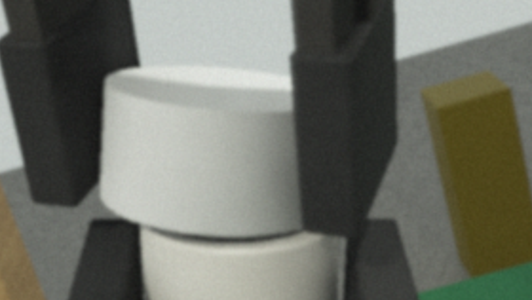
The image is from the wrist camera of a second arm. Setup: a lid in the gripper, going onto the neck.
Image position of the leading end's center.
(211, 200)

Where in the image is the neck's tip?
(239, 213)

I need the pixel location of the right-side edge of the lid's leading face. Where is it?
(321, 207)

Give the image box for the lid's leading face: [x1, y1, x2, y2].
[101, 169, 321, 237]

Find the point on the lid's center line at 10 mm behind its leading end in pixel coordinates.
(217, 130)

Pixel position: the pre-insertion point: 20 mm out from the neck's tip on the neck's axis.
(236, 72)

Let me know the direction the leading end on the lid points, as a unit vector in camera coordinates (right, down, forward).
[-0.08, 0.96, 0.26]

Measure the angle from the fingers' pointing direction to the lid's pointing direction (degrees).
17

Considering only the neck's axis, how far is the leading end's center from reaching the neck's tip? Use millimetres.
2 mm

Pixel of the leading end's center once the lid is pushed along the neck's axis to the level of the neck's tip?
(212, 211)

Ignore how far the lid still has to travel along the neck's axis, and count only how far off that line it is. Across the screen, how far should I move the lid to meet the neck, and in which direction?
4 mm to the right

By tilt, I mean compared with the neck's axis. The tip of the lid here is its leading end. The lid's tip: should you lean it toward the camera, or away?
away

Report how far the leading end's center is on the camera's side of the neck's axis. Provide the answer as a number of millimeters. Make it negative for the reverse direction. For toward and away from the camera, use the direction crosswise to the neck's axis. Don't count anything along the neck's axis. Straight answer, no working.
-1

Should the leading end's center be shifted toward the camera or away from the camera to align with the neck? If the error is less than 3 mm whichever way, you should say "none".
none

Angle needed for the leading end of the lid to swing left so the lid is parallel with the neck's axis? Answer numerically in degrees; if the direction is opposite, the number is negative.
-6
